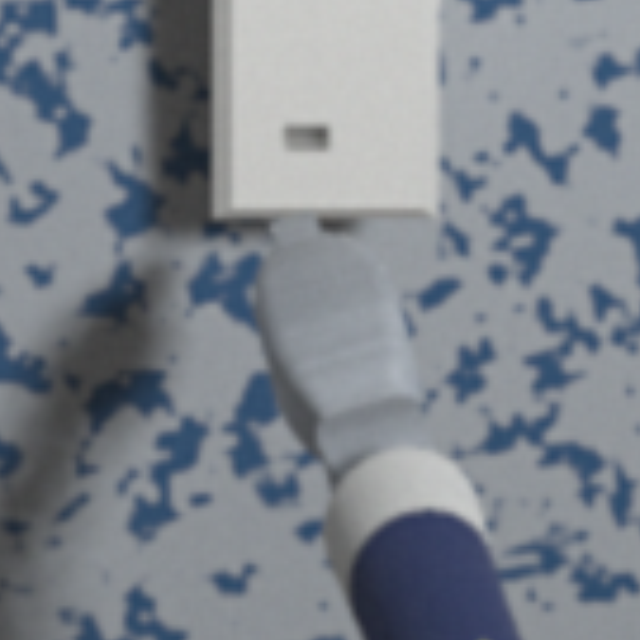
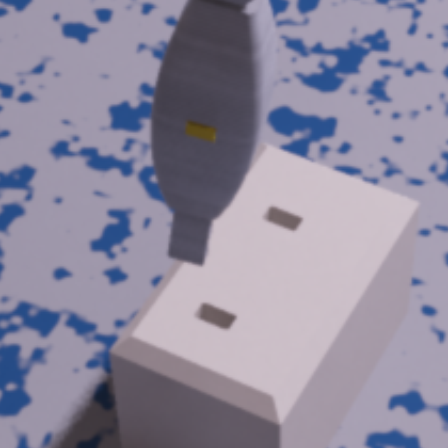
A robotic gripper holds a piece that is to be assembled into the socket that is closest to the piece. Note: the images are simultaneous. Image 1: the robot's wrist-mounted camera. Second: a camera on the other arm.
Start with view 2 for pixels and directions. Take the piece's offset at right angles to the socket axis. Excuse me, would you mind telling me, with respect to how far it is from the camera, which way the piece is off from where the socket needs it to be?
Too near the camera

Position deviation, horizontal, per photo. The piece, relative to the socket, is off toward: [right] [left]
Left

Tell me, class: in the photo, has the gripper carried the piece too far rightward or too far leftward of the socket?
It has carried it too far leftward.

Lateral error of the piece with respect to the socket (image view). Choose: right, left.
Left

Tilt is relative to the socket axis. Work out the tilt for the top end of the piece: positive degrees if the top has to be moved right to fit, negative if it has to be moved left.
-8°

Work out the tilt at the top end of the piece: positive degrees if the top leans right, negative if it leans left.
+8°

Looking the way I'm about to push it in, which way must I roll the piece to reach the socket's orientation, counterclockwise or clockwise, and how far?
Clockwise, 14°.

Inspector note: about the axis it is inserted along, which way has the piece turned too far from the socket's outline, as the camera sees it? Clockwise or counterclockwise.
counterclockwise

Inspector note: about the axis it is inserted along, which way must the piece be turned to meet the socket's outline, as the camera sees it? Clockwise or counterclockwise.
clockwise
